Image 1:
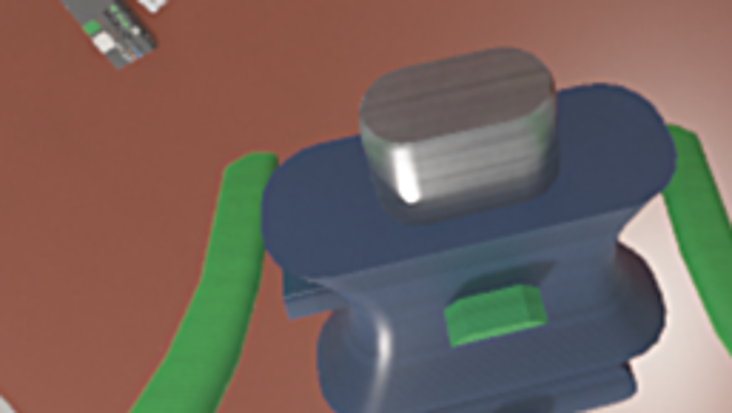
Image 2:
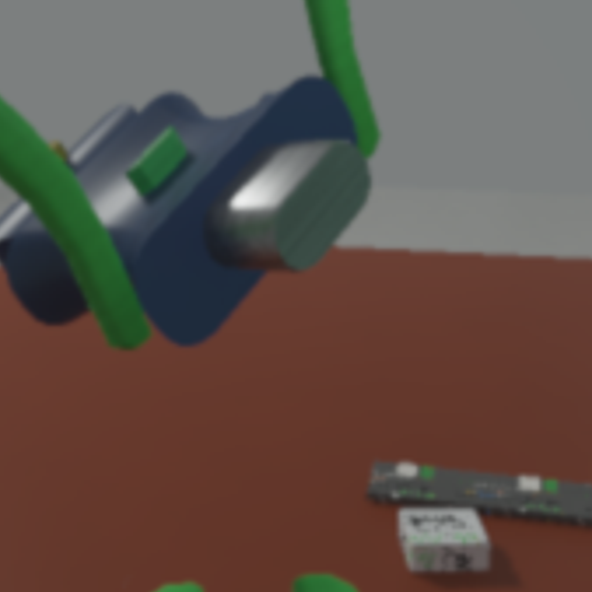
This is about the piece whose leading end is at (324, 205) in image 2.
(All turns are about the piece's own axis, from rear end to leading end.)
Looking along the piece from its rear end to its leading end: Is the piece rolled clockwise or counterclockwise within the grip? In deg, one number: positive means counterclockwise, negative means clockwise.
-8
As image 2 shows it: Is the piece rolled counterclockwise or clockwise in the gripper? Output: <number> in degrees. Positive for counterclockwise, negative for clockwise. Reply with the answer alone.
8
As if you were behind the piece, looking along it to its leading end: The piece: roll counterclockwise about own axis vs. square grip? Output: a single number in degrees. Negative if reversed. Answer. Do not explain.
-8
